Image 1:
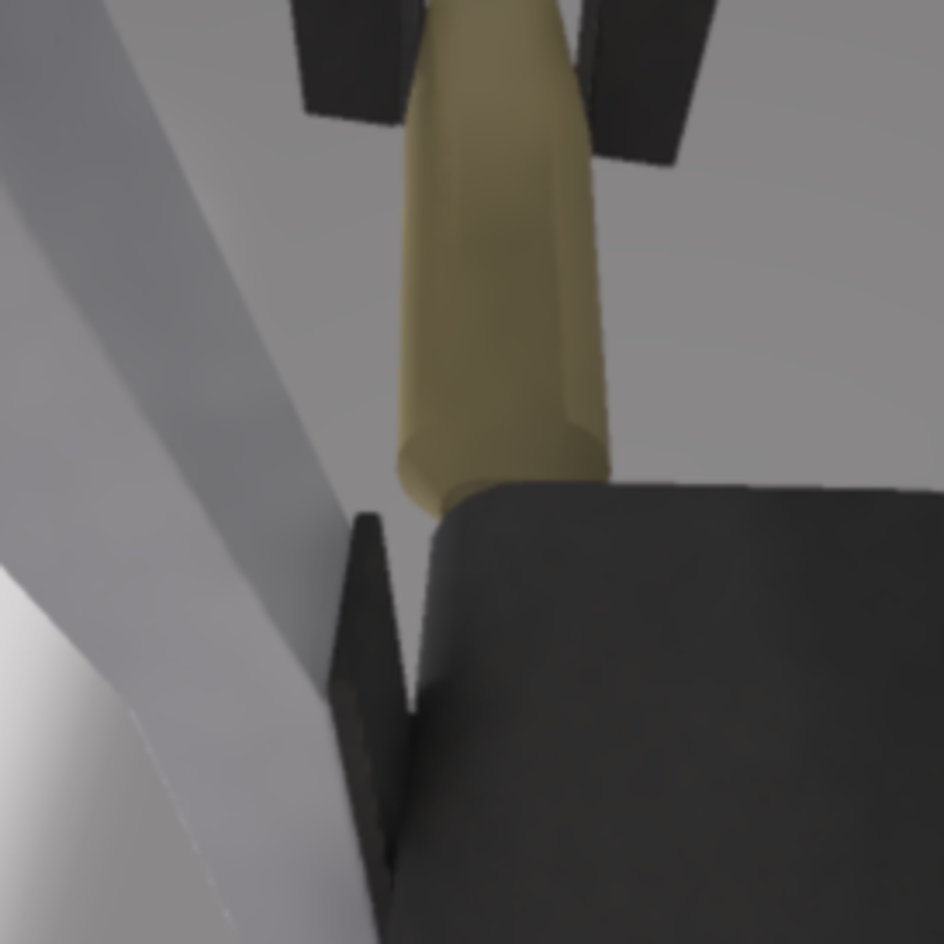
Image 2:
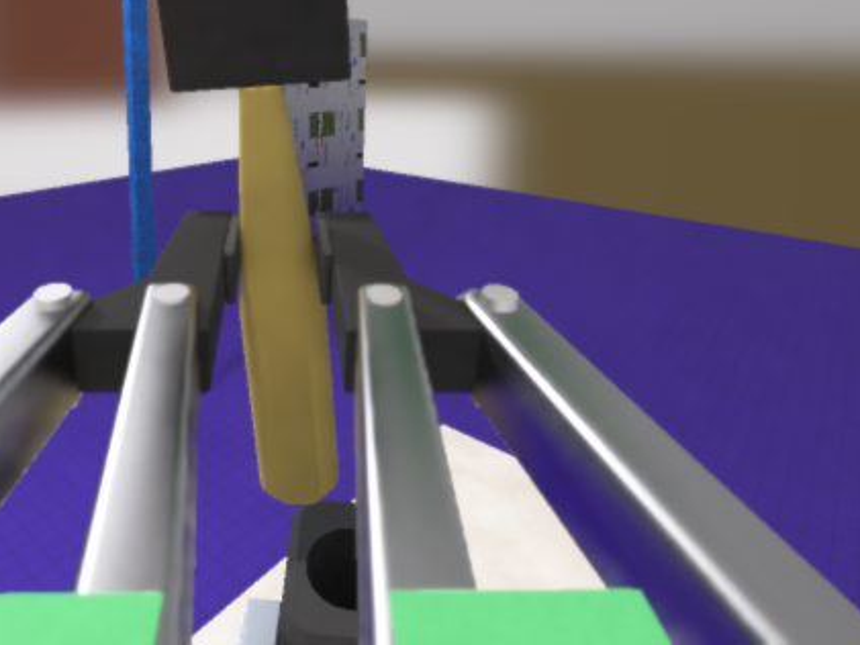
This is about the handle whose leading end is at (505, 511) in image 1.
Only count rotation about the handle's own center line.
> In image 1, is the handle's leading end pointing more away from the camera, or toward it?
toward
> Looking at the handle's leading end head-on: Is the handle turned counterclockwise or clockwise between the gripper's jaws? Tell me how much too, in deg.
counterclockwise, 4°
